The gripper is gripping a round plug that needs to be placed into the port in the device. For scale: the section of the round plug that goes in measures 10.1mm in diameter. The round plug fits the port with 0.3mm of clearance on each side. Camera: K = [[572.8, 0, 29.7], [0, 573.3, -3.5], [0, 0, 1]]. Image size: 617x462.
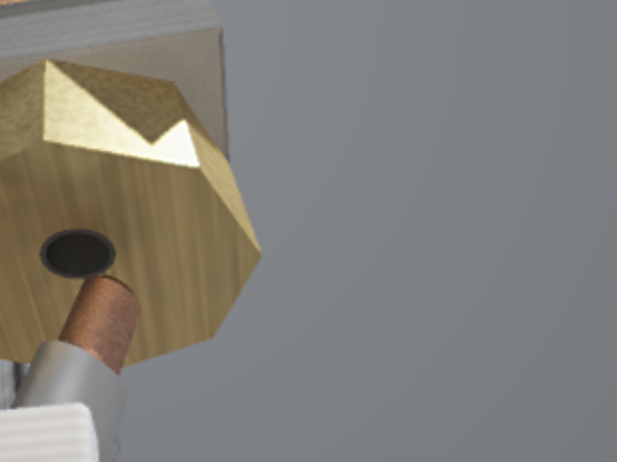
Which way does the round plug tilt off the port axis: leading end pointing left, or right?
right

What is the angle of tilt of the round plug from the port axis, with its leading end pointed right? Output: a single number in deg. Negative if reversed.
25

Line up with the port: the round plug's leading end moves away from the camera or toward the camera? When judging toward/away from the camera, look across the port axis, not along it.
toward

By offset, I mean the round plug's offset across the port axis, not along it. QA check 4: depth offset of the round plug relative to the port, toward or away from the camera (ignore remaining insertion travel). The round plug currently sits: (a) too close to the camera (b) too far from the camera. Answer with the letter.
b

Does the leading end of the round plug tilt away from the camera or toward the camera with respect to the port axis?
toward

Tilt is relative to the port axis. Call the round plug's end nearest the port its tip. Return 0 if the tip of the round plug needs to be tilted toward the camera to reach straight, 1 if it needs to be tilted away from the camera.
1

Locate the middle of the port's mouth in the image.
(77, 254)

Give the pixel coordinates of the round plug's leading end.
(114, 290)

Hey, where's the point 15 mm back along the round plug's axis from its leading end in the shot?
(78, 380)

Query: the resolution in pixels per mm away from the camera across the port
4.0

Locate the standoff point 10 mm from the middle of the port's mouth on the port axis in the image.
(80, 311)

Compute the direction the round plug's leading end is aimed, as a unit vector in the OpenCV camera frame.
[0.45, -0.50, 0.74]

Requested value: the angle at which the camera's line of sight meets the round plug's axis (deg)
61°

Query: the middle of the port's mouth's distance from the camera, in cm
10.6 cm

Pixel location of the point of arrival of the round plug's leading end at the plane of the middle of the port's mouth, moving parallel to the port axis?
(112, 268)
